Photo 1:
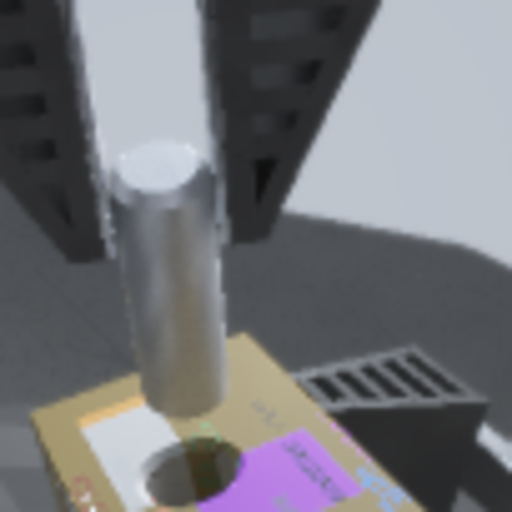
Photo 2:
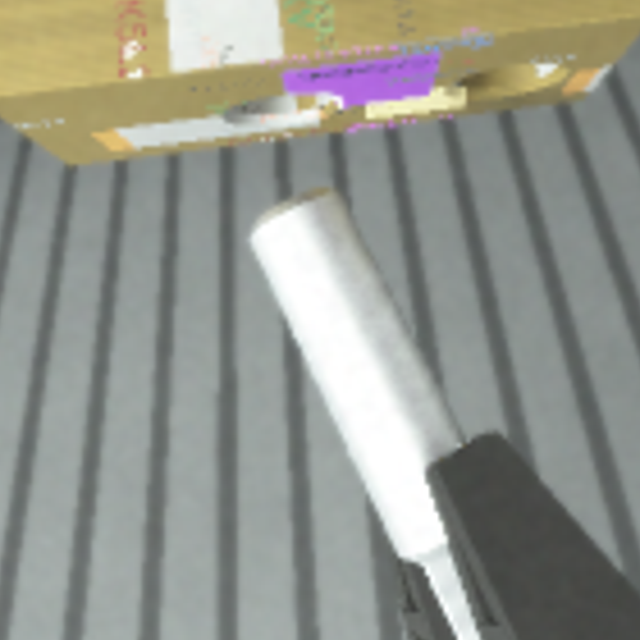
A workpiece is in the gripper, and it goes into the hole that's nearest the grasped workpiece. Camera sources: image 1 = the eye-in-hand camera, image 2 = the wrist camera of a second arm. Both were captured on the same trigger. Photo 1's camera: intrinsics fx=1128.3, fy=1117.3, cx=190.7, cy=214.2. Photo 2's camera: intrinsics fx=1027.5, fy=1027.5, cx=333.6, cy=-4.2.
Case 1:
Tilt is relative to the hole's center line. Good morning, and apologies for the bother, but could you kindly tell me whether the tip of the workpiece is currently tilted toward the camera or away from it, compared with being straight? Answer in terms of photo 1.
Away

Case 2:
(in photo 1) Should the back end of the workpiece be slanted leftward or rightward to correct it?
It should be slanted leftward.

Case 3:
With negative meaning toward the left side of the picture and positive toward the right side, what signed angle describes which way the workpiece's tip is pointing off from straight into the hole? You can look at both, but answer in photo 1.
-4°

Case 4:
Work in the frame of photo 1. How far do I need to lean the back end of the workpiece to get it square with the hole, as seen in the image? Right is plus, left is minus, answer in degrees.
-4°

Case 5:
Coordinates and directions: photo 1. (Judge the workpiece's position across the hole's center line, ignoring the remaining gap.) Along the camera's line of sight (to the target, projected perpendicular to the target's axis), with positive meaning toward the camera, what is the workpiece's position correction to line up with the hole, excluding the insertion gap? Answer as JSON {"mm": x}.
{"mm": 0.7}

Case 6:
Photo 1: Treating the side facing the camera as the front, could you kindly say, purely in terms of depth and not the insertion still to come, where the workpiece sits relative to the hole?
Behind it

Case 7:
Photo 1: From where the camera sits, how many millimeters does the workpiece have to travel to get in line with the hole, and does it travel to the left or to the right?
1.8 mm, to the left

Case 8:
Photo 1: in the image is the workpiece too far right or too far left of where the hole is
too far right

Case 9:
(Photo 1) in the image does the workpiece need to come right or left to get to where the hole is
left
